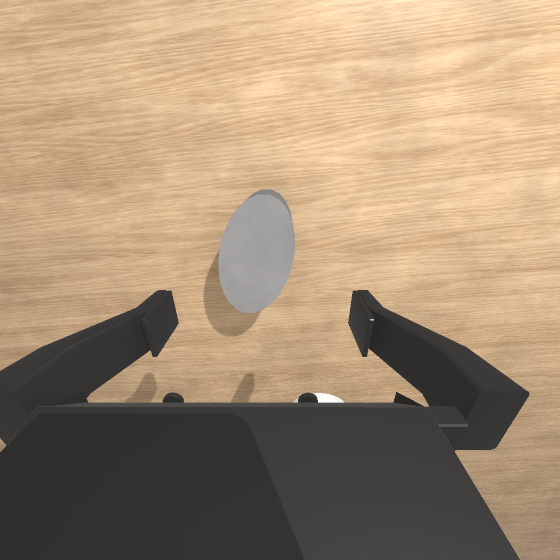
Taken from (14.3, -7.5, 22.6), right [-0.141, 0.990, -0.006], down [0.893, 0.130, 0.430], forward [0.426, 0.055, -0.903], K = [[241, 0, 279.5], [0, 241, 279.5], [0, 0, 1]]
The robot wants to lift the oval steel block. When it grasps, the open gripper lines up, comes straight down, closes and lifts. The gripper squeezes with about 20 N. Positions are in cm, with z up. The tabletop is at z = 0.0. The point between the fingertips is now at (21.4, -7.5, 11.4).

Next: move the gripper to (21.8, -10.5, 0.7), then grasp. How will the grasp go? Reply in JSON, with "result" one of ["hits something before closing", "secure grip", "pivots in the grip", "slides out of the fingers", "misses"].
{"result": "hits something before closing"}

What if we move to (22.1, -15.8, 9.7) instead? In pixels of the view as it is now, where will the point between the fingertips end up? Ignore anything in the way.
(126, 285)

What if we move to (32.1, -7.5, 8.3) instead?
(251, 395)

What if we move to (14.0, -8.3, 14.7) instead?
(254, 148)

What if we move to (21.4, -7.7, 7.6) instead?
(263, 278)

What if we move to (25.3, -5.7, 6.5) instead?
(283, 318)

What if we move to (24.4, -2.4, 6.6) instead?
(326, 315)

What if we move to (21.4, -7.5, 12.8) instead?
(260, 322)

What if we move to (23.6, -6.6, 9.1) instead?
(274, 318)
